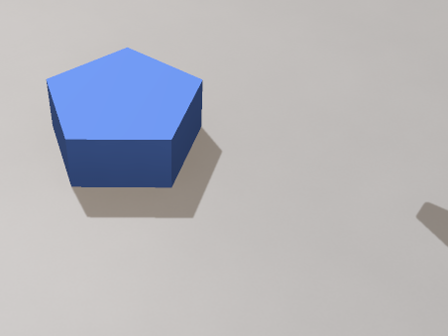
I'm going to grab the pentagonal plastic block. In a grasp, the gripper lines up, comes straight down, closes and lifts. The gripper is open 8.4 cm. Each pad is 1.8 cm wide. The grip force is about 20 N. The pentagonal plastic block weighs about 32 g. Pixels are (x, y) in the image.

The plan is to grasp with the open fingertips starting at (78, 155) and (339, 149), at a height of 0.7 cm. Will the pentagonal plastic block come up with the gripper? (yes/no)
no
